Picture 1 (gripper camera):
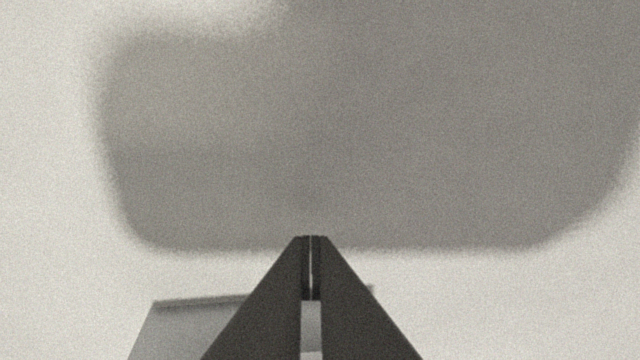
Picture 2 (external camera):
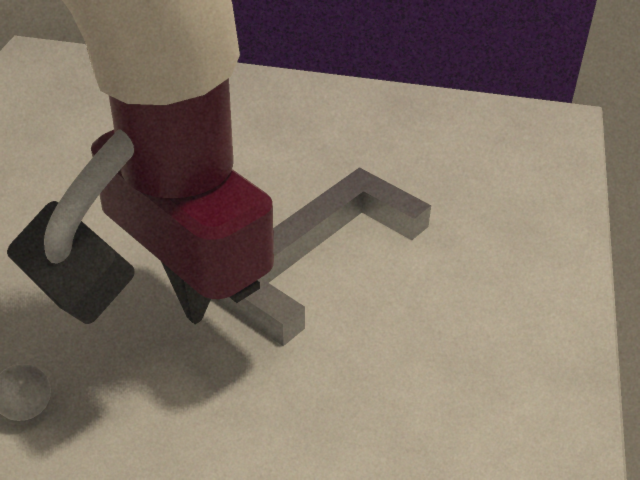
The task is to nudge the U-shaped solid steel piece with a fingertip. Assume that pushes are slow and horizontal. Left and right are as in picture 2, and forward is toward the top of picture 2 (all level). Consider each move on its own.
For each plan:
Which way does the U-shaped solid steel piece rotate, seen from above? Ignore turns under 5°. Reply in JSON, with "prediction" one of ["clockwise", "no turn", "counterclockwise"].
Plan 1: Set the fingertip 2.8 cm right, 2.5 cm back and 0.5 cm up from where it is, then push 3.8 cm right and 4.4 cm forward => {"prediction": "counterclockwise"}
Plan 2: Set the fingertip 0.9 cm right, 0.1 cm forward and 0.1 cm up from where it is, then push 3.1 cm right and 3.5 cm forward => {"prediction": "no turn"}
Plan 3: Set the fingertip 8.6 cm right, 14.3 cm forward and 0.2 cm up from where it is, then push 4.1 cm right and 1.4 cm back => {"prediction": "clockwise"}
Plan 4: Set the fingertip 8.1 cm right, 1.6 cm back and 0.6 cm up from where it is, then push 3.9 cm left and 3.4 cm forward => {"prediction": "clockwise"}
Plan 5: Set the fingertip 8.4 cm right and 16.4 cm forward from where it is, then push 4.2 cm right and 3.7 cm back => {"prediction": "clockwise"}
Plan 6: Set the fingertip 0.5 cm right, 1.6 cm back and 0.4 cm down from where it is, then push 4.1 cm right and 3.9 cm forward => {"prediction": "no turn"}
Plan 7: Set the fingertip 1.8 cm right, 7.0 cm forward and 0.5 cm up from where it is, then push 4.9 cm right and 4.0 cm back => {"prediction": "counterclockwise"}
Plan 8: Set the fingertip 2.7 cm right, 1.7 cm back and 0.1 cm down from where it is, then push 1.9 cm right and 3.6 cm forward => {"prediction": "no turn"}
